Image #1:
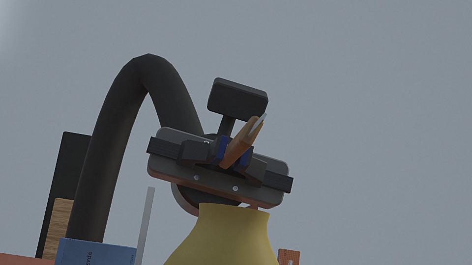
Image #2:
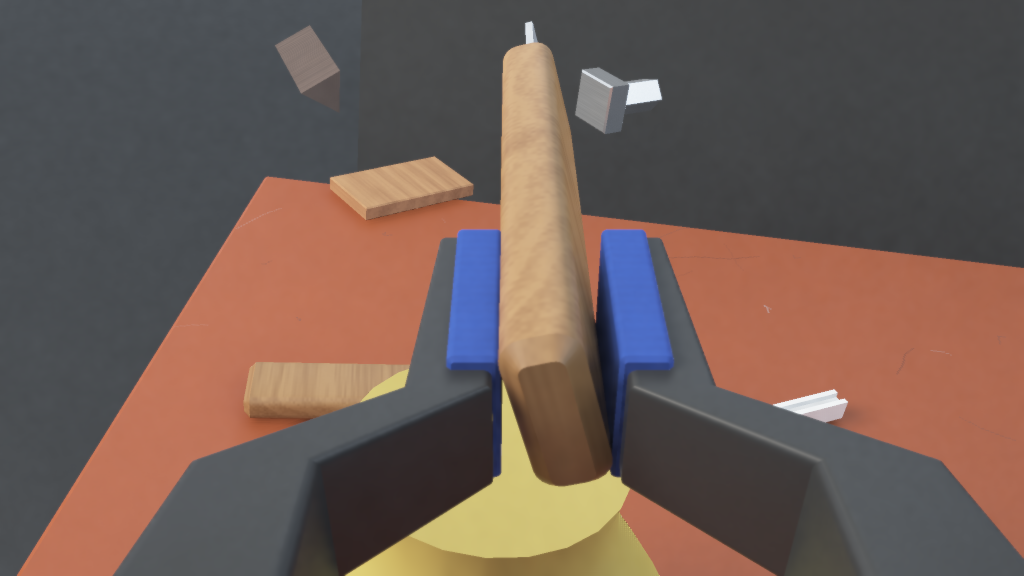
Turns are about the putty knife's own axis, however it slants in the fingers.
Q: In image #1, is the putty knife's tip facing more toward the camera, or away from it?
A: Toward
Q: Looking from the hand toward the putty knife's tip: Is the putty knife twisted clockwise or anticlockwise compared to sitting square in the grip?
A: Anticlockwise
